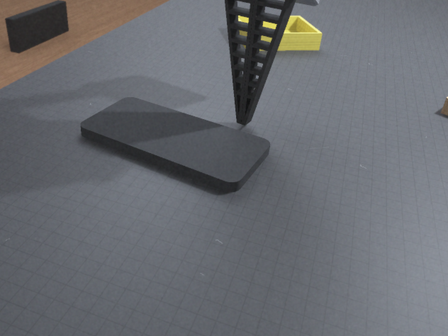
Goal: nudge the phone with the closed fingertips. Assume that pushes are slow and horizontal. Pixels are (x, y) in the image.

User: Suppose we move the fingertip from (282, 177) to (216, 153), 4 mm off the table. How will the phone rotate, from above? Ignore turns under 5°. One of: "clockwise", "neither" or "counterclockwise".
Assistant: neither
